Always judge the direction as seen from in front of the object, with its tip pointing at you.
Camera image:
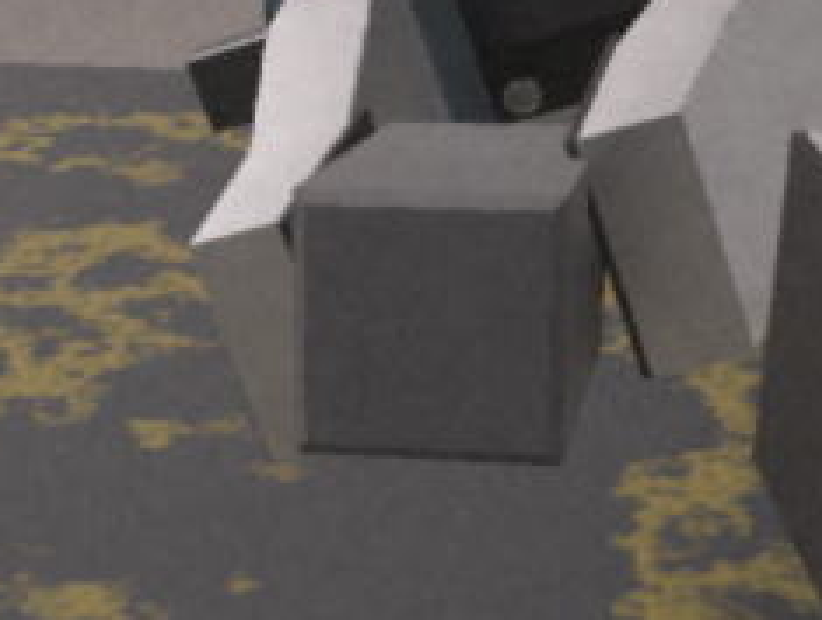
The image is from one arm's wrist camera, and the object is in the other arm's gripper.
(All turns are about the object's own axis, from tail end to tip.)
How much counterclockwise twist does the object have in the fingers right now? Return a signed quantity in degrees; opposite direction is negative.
-17.1
